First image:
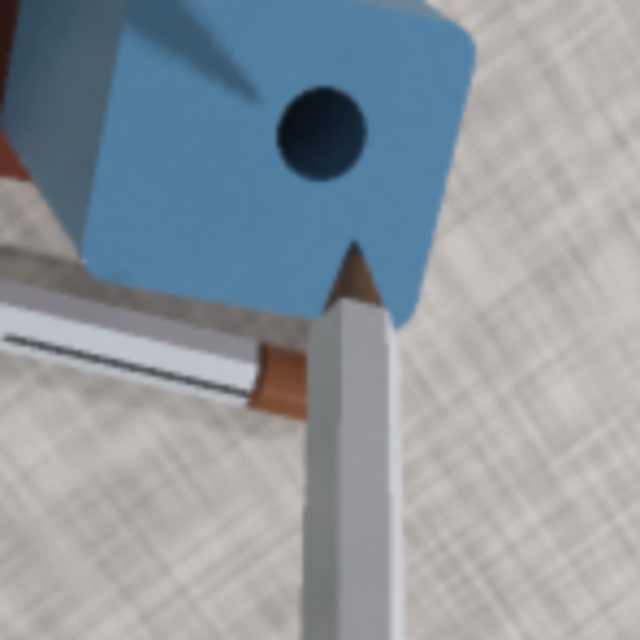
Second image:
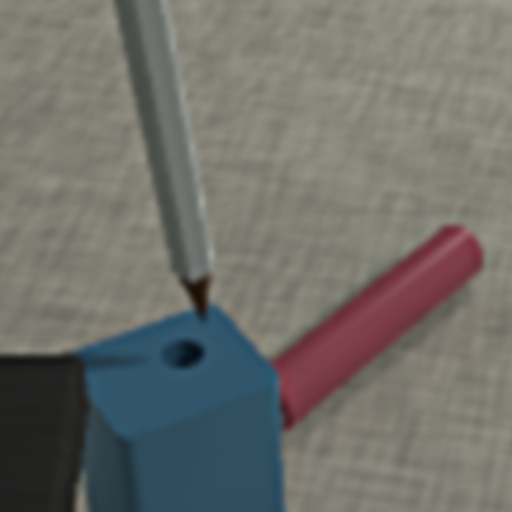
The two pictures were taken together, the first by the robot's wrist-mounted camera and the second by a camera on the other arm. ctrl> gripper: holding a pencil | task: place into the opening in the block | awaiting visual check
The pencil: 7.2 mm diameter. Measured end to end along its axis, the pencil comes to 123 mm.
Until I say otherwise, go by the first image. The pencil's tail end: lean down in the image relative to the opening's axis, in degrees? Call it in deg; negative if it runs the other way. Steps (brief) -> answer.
Leading end at (354, 244)
50 mm back along its center line: (353, 578)
If it were straight, that would be at (531, 434)
The difference has a component of 140.8 px down in the image
At about 14.22 px/mm, that's 140.8 / 14.22 = 9.9 mm
Its tail end leans asin(9.9 / 50) = 11° that way, so its leading end points up in the image
Answer: 11

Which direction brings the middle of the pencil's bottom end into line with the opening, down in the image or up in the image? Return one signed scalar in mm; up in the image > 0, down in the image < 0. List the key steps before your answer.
Leading end at (354, 244), opening at (321, 134)
Gap along the axis ≈ 10.4 mm
Pushed straight in, it lands at (325, 212)
Its miss has a component of 78.4 px down in the image
Scale that way ≈ 12.24 px/mm
Offset = 78.4 / 12.24 = 6.4 mm
Answer: 6.4

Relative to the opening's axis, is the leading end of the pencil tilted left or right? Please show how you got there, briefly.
Leading end at (354, 244)
50 mm back along its center line: (353, 578)
If it were straight, that would be at (531, 434)
The difference has a component of 168.1 px left
At about 14.32 px/mm, that's 168.1 / 14.32 = 11.7 mm
Its tail end leans asin(11.7 / 50) = 14° that way, so its leading end points right
Answer: right
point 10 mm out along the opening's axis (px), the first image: (350, 162)
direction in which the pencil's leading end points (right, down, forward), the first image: [-0.01, -0.67, 0.74]
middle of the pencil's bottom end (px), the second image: (204, 321)
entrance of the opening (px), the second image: (182, 354)
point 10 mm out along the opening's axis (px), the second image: (178, 306)
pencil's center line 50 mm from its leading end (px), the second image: (163, 118)
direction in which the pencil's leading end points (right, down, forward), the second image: [0.05, 0.55, 0.83]
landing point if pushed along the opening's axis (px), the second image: (208, 370)
